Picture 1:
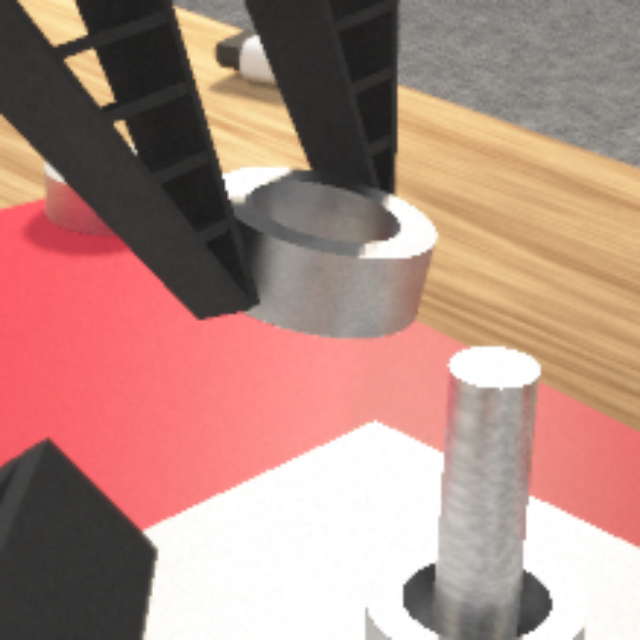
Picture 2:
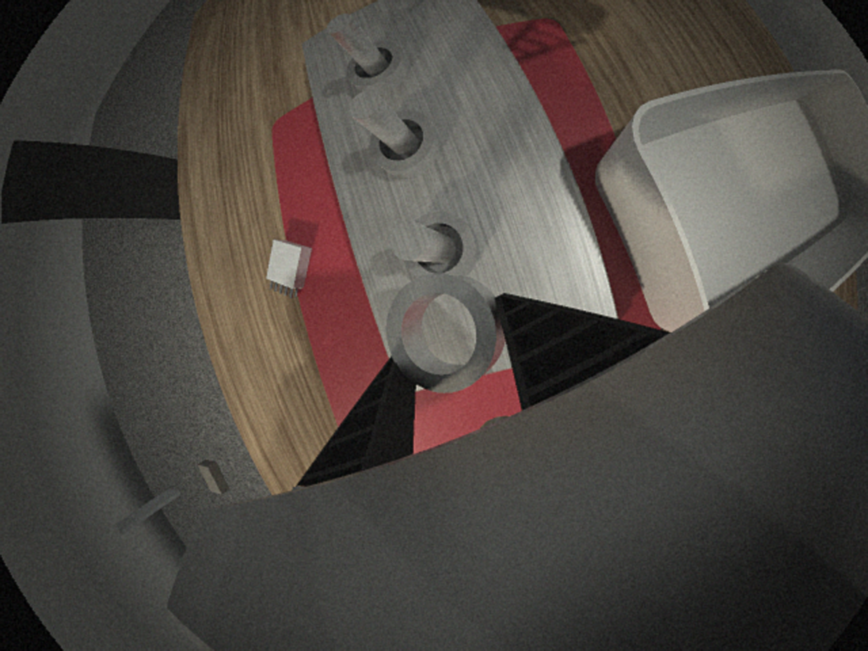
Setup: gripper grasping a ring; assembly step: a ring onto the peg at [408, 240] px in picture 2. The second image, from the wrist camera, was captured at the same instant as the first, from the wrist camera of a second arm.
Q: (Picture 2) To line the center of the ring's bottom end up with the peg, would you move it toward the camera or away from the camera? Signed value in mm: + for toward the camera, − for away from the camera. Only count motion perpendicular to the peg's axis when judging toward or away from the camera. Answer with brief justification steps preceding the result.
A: Picture 2: leading end at (454, 328), peg at (408, 240)
Picture 1: leading end at (307, 289), peg at (494, 367)
Let g be the gap along the axis, d the offset away from picture 2's camera, and s the offset downward in picture 2
s ≈ 29.8 mm
In picture 2 it looks -19.9 mm out along the axis: 0.35 g + 0.85 d - 0.39 s = -19.9
In picture 1 it looks 9.2 mm out along the axis: 0.9 g + 0.3 d + 0.33 s = 9.2
Solving: g = 2.9 mm, d = -11.0 mm
Final answer: -11.0
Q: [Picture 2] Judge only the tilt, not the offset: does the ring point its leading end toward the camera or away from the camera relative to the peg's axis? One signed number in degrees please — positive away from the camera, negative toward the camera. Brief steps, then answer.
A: Leading end at (454, 328)
10 mm back along its center line: (440, 333)
If it were straight, that would be at (446, 335)
The difference has a component of 5.8 px away from the camera
At about 3.48 px/mm, that's 5.8 / 3.48 = 1.7 mm
Its back end leans asin(1.7 / 10) = 10° that way, so its leading end points toward the camera
Final answer: -10
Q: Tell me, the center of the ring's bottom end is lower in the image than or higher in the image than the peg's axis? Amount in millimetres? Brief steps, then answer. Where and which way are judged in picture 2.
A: Leading end at (454, 328), peg at (408, 240)
Gap along the axis ≈ 3.1 mm
Pushed straight on, it lands at (456, 326)
Its miss has a component of 93.7 px down in the image
Scale that way ≈ 3.14 px/mm
Offset = 93.7 / 3.14 = 29.8 mm
Final answer: 29.8 mm lower
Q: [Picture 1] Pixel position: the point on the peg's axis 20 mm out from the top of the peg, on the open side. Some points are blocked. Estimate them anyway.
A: (504, 236)
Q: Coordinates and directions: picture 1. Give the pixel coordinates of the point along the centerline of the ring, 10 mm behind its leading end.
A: (322, 227)
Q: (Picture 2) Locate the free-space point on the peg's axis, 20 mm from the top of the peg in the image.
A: (382, 234)
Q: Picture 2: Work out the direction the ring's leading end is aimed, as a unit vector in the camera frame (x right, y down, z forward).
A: [0.40, -0.12, 0.91]
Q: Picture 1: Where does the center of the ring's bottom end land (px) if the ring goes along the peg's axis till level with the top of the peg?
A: (307, 309)
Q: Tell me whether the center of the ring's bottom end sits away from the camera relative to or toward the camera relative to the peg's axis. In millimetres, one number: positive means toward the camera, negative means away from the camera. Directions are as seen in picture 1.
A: -16.0
